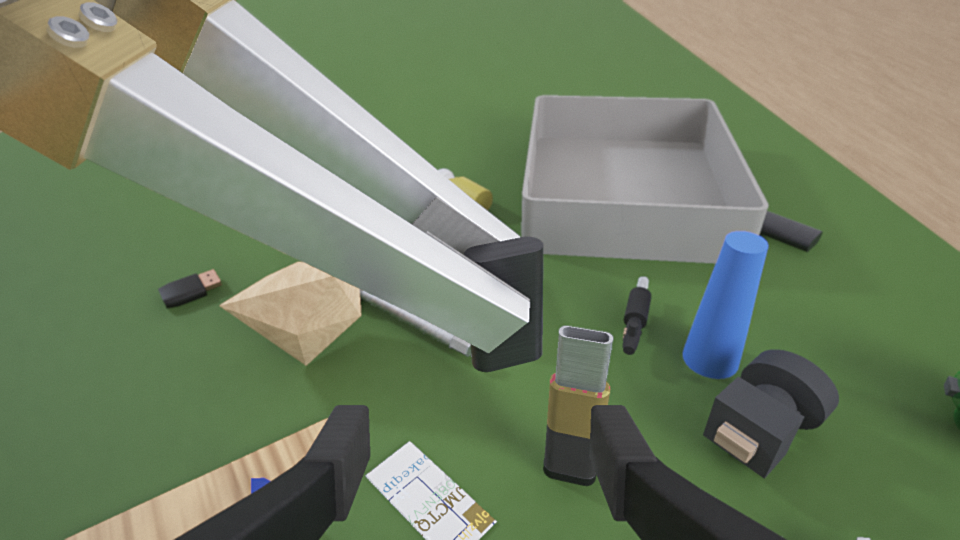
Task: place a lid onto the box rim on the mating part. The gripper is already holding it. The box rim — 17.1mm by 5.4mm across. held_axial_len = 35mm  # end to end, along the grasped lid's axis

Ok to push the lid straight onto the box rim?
No. Swing the lid's upper end 2.3 degrees to the right and 6.1 degrees nearer to the camera, pivoting on its lower end. Turn it 33.4 degrees clockwise, as seen from its upper end. Shift the lid 22.7 mm to the right and 24.2 mm further from the camera. Then guide it straight on.

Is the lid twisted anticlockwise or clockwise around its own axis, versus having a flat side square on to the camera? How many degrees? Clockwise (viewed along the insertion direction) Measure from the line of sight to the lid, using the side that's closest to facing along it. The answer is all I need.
anticlockwise, 19.0 degrees

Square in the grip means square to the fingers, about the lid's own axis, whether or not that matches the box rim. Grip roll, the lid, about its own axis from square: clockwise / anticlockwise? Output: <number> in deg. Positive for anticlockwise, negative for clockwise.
23.8
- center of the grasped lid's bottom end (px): (507, 357)
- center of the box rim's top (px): (585, 334)
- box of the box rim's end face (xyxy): [559, 326, 612, 343]
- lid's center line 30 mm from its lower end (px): (504, 265)
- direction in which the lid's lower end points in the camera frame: [0.05, 0.86, 0.51]
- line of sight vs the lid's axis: 50.6 degrees
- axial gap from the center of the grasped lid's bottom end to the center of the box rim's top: 11.5 mm
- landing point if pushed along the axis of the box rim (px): (507, 385)
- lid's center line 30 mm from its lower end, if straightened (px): (507, 272)
